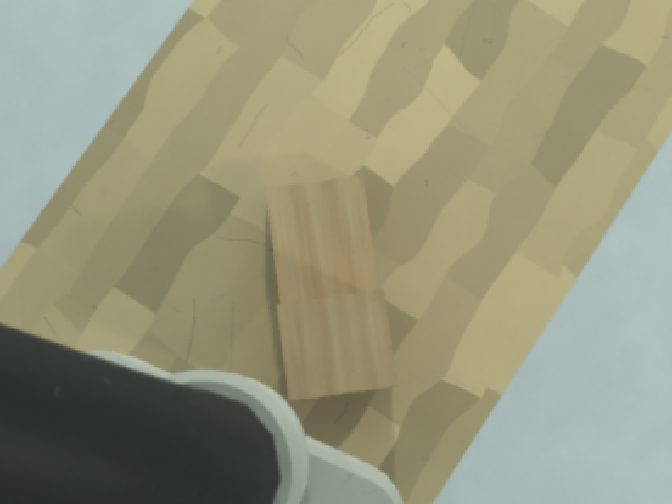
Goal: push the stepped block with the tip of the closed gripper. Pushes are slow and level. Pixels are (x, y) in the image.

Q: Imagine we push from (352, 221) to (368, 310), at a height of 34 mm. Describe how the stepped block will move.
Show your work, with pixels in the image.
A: In the image, it goes mostly down.
The center of mass is at (332, 315).
The push's line passes right of the center of mass.
Pushing down, right of the center of mass, turns it clockwise.
Answer: It slides, and turns clockwise by about 15° (seen from above).
